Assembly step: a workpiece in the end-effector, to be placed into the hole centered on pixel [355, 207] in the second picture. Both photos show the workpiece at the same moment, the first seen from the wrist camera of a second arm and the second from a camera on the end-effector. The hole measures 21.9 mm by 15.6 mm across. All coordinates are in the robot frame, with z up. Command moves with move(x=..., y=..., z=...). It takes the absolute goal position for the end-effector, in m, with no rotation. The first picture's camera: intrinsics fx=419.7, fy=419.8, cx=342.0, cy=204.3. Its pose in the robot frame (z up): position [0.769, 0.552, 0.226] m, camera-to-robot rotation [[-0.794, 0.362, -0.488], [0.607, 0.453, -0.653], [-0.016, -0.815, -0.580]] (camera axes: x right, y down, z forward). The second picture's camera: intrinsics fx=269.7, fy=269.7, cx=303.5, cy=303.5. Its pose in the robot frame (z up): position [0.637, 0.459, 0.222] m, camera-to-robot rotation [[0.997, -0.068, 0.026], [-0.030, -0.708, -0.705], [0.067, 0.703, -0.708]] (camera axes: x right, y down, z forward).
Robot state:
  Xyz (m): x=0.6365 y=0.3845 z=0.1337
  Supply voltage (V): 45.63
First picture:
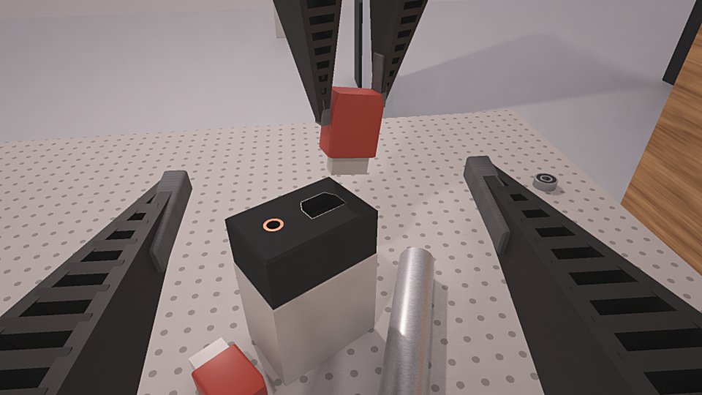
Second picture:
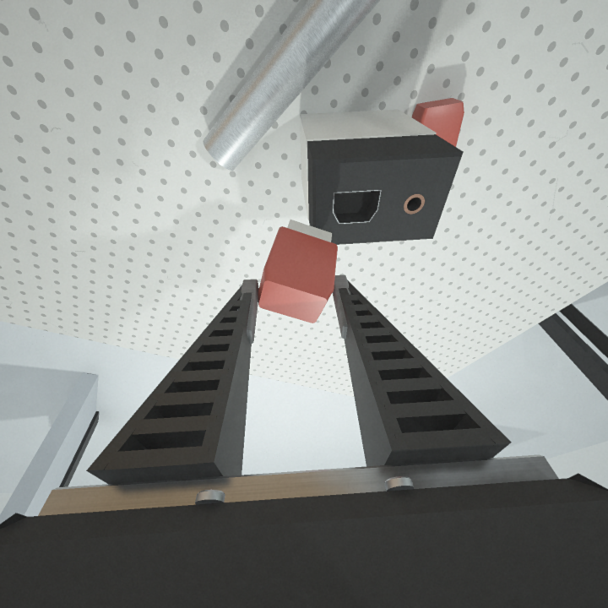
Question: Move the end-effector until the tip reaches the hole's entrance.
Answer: move(x=0.6612, y=0.3958, z=0.1271)
